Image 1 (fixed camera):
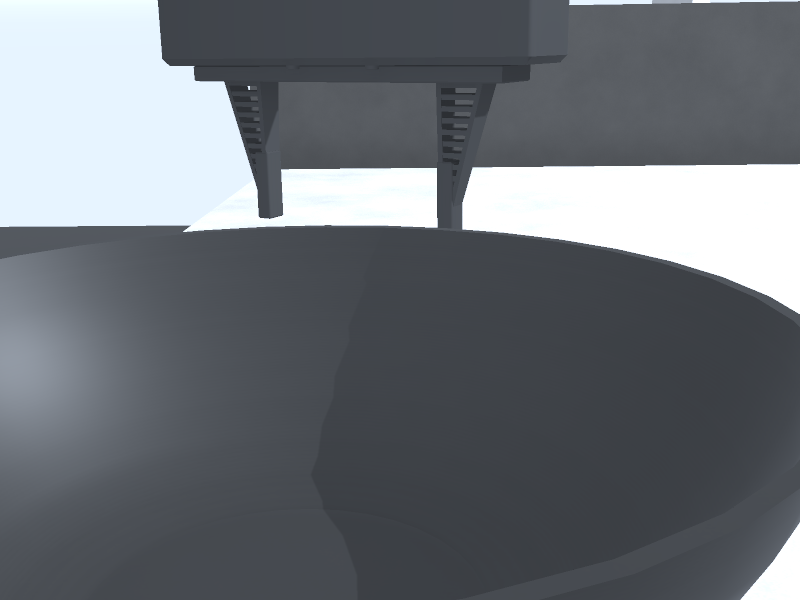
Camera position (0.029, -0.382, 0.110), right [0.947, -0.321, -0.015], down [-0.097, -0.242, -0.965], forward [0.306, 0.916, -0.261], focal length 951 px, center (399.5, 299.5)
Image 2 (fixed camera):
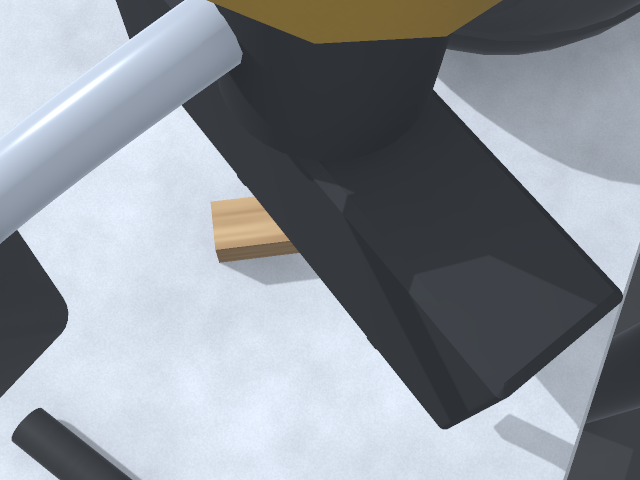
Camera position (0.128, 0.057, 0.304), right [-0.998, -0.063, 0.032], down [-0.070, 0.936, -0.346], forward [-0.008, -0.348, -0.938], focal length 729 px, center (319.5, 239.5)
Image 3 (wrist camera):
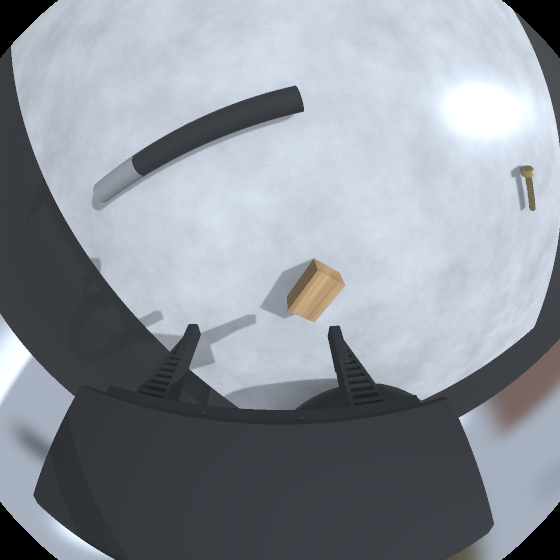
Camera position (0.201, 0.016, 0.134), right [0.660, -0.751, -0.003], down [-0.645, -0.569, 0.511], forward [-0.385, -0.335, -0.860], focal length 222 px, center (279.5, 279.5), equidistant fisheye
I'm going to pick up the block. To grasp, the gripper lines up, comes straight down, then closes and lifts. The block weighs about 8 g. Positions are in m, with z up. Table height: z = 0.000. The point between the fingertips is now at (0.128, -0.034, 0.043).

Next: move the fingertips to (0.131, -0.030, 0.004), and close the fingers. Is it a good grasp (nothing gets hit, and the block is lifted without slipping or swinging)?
No

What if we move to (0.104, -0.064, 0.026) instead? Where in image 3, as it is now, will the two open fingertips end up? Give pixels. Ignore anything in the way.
(225, 351) and (326, 351)

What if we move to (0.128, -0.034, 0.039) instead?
(201, 325) and (327, 327)

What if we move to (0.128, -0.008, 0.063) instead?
(148, 328) and (297, 335)
